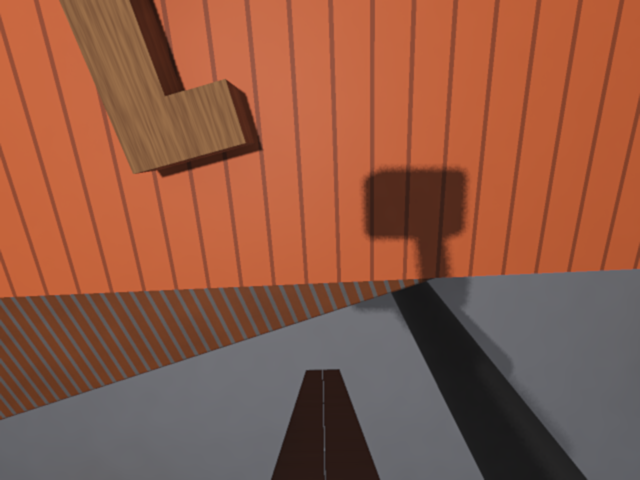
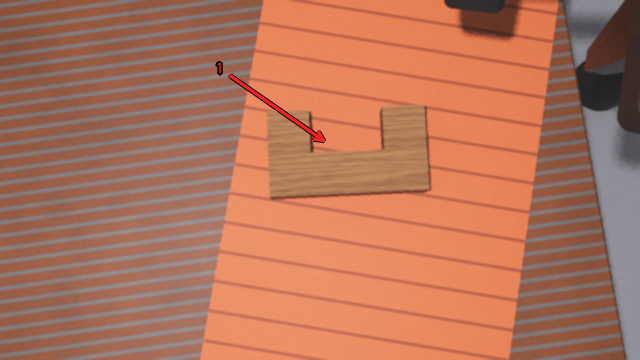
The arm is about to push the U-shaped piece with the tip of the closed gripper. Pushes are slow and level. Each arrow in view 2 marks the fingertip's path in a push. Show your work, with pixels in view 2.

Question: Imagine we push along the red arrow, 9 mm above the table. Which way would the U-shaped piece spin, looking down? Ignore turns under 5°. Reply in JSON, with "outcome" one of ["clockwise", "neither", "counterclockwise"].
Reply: Center of mass: [347, 159]
Path: [230, 76] to [323, 140]
Looking along the push, its line passes 2 mm left of the center of mass.
The fingertip meets that side 52° from head-on, so it slides along it, and the force ends up right of the center of mass.
That turns it counterclockwise.
Answer: {"outcome": "counterclockwise"}
